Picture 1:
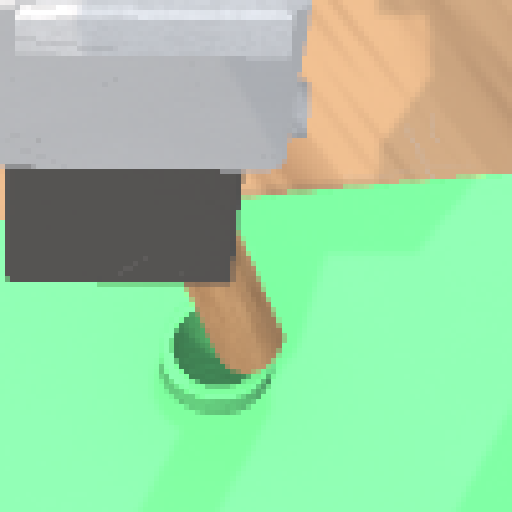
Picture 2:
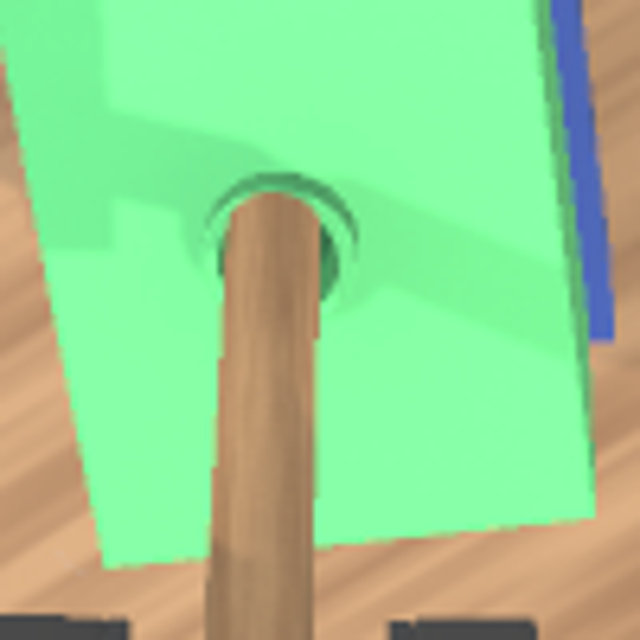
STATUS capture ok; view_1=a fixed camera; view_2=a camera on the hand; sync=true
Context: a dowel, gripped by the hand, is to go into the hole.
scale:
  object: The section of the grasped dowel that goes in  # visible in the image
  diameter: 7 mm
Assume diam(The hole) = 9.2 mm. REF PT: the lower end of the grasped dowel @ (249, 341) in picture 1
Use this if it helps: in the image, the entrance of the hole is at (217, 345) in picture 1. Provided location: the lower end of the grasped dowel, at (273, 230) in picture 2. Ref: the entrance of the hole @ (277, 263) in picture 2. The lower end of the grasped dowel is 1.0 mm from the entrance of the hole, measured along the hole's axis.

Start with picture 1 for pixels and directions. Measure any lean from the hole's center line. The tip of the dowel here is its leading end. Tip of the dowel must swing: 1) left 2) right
1
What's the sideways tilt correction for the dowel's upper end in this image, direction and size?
Right, 13°
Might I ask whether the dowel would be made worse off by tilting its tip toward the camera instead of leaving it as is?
No
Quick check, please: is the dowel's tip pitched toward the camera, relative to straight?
No
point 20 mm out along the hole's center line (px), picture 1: (226, 253)
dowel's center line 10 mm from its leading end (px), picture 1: (230, 299)
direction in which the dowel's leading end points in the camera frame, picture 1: [0.22, 0.32, 0.92]
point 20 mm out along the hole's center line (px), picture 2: (257, 380)
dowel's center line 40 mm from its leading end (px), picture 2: (259, 600)
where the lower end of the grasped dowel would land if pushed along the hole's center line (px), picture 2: (274, 225)
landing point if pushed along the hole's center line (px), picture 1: (248, 345)
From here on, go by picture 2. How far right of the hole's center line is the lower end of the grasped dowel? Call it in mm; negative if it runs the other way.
-1
